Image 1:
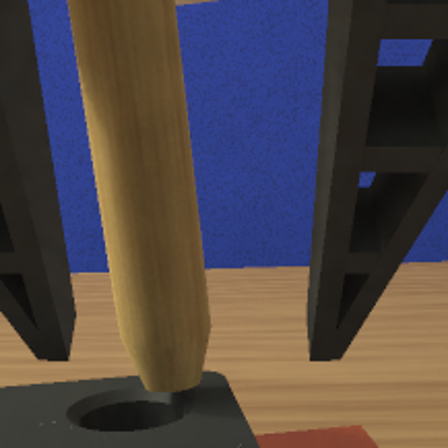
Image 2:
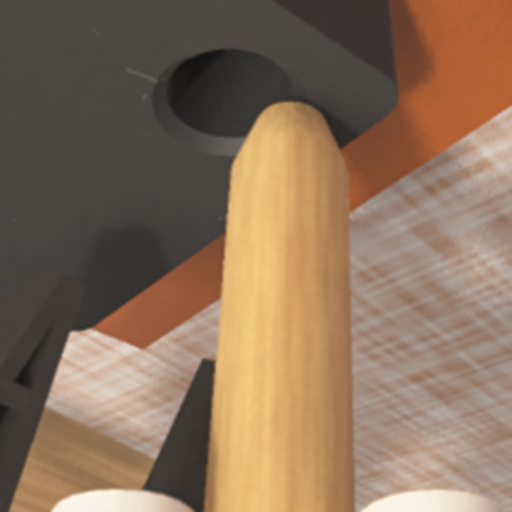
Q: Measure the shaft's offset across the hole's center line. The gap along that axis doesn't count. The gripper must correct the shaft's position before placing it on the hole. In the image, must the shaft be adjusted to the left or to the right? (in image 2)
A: To the left

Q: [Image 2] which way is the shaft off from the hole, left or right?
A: right

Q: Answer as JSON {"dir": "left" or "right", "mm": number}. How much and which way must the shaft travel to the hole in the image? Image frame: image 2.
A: {"dir": "left", "mm": 8}

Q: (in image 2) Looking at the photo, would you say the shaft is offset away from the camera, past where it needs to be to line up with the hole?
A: Yes

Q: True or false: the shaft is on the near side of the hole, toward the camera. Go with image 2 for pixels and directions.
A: False

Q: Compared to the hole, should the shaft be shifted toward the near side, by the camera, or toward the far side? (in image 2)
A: Toward the near side, 2 mm.

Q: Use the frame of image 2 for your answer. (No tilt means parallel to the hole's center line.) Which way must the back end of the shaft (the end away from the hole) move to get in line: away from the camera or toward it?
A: Away from the camera

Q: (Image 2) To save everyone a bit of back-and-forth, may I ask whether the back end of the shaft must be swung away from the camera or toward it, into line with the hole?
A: Away

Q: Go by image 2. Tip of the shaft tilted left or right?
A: Right

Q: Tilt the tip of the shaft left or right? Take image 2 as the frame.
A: Left

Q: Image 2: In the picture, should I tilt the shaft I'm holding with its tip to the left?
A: Yes
